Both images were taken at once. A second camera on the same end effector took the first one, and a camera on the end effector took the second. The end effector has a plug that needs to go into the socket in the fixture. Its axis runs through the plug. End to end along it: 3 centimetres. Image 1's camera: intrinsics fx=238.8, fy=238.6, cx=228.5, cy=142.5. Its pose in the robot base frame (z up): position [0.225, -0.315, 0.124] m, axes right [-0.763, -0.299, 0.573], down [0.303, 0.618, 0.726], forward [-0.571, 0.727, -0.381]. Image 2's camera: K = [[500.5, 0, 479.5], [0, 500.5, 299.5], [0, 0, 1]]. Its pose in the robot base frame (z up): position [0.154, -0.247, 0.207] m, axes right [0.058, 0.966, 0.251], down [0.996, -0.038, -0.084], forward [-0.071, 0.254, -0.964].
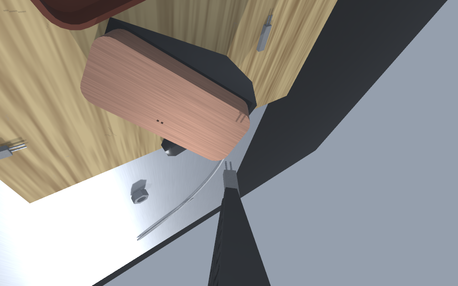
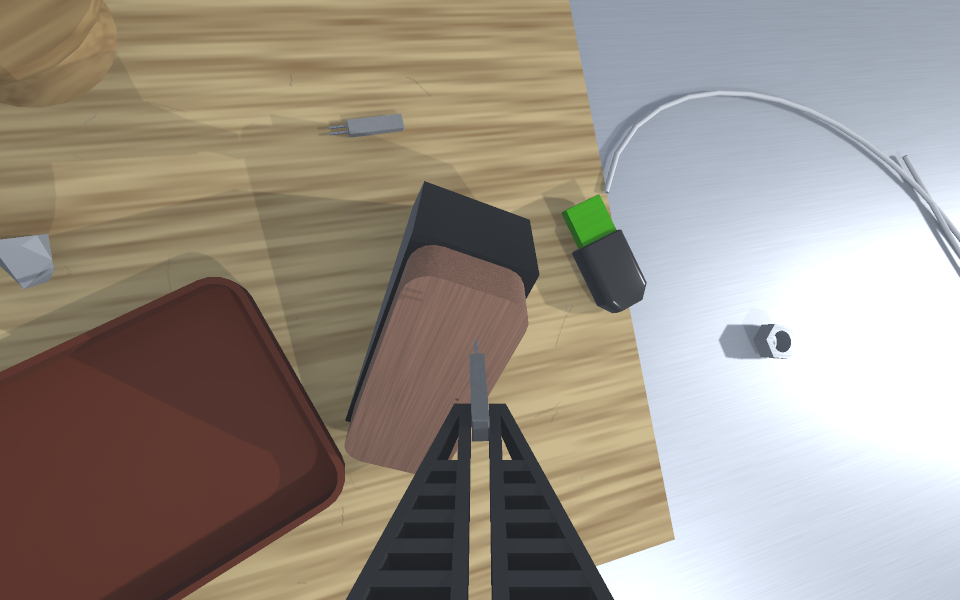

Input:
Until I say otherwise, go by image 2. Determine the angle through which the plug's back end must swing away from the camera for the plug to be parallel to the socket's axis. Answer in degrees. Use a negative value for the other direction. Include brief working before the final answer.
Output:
If it were straight, the plug would be seen about 41° from end-on
It's seen about 35° from end-on
Its back end leans 41 - 35 = 6° towards the camera, so its tip points away from the camera
So: 6
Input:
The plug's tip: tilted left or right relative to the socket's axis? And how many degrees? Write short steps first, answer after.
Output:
Tip at x=475, y=345
30 mm back along its center line: x=480, y=430
If it were straight, that would be at x=474, y=440
The difference has a component of 5.2 px right
At about 4.86 px/mm, that's 5.2 / 4.86 = 1.1 mm
Its back end leans asin(1.1 / 30) = 2° that way, so its tip points left
So: left, 2°
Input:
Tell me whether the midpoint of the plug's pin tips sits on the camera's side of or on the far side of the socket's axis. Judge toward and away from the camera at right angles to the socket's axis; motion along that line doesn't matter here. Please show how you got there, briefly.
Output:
Image 2: tip at x=475, y=345, socket at x=455, y=402
Image 1: tip at x=228, y=161, socket at x=159, y=121
Let g be the gap along the axis, d the offset away from image 2's camera, and s the offset to the right in image 2
s ≈ 5.3 mm
In image 2 it looks -14.6 mm out along the axis: 0.74 g + 0.68 d - 0.01 s = -14.6
In image 1 it looks 40.1 mm across the axis (right is positive): -0.96 d + 0.28 s = 40.1
Solving: g = 17.3 mm, d = -40.2 mm
So: camera's side
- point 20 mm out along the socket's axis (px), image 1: x=150, y=142
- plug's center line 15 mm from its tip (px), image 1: x=230, y=183
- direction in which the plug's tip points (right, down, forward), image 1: [-0.09, -0.63, 0.77]
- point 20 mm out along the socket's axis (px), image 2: x=452, y=452
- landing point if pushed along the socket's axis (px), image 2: x=476, y=305
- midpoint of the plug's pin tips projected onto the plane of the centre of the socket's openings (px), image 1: x=228, y=142
